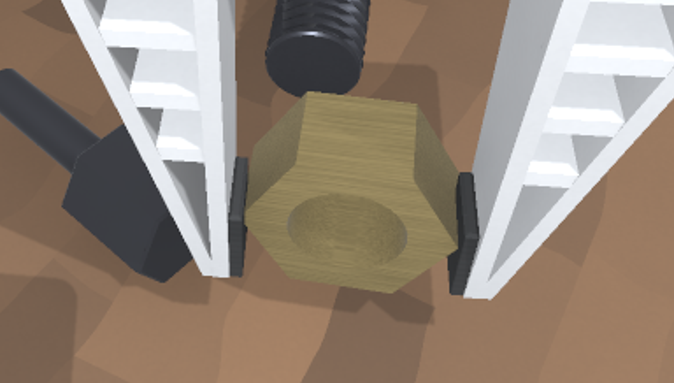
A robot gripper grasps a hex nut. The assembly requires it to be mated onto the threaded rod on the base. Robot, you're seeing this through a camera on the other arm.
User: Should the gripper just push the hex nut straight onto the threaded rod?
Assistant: No. Move the hex nut 8.2 mm to the left. Then push it straight on.
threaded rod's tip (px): (312, 68)
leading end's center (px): (354, 157)
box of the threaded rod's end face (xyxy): [267, 35, 358, 100]
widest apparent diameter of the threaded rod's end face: 91 px
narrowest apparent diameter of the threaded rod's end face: 64 px
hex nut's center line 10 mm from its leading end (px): (348, 211)
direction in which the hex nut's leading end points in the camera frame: [0.20, -0.68, 0.70]
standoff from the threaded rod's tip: 17.4 mm
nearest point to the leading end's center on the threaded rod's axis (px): (298, 151)
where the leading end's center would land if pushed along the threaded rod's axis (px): (364, 73)
